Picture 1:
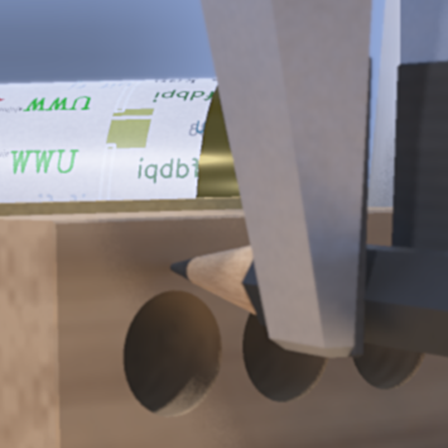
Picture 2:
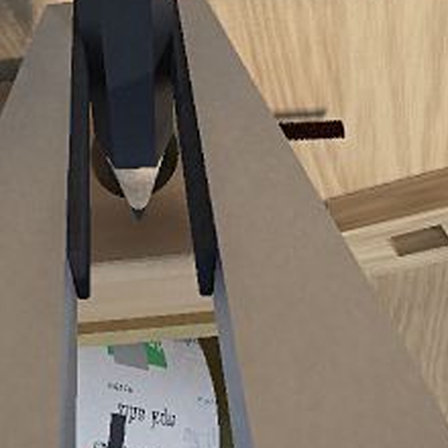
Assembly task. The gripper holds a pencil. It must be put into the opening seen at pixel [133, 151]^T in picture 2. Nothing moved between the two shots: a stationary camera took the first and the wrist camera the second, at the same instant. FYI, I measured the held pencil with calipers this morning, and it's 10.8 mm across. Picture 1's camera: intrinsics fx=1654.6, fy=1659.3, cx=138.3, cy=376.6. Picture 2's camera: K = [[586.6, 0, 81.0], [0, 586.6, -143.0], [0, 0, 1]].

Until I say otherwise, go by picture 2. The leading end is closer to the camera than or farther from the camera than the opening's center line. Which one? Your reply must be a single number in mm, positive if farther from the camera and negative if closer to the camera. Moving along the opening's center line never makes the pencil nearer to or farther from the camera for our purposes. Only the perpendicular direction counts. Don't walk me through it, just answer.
-10.2
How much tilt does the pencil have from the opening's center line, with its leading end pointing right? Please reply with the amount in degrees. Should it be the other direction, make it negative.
-8.1
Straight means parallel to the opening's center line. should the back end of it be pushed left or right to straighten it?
left
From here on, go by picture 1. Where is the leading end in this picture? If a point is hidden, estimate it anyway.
(173, 267)
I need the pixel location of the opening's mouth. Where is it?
(173, 353)
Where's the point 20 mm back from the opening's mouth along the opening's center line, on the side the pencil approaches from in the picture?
(283, 367)
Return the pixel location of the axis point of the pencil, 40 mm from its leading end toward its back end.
(373, 293)
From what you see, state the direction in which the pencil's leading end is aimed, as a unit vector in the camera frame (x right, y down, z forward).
[-0.49, -0.12, 0.86]
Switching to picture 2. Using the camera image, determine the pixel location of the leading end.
(139, 216)
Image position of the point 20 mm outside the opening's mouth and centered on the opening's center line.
(111, 86)
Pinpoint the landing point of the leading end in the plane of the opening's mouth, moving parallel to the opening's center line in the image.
(139, 216)
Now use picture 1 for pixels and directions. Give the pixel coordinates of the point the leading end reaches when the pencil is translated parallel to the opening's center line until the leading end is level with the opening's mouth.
(172, 267)
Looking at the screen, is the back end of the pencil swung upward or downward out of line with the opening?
downward
